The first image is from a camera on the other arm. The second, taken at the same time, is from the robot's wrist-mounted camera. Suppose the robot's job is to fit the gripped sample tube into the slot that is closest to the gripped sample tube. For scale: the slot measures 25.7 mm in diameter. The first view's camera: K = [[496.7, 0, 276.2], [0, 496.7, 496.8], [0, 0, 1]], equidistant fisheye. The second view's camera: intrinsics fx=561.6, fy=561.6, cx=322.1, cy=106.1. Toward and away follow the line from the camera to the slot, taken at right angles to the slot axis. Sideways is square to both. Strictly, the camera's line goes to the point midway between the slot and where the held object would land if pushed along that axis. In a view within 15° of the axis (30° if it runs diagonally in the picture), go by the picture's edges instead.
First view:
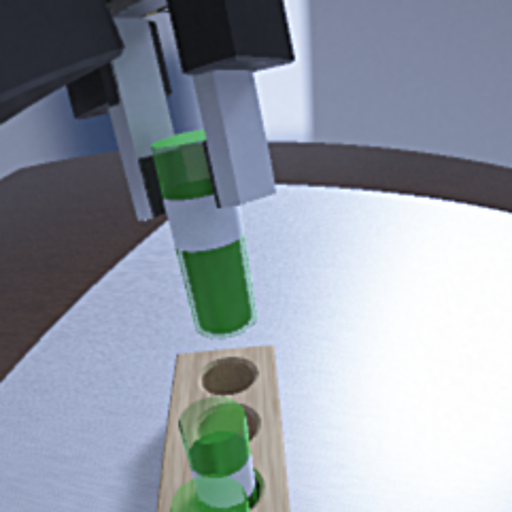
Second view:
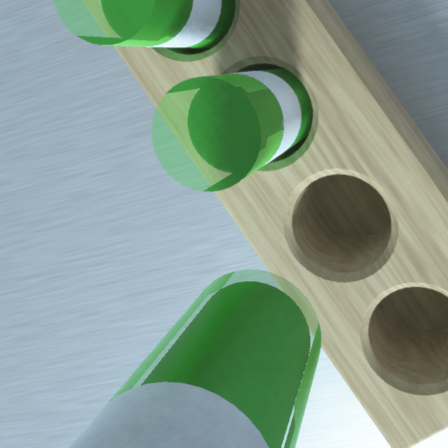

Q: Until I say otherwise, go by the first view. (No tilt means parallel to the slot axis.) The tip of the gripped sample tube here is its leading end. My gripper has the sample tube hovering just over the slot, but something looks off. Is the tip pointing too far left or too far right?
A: Too far right.
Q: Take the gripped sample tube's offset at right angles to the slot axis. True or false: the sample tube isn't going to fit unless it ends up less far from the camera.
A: False
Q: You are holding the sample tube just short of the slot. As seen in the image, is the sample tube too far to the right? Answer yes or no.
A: Yes
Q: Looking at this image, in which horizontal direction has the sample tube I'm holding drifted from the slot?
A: To the right.
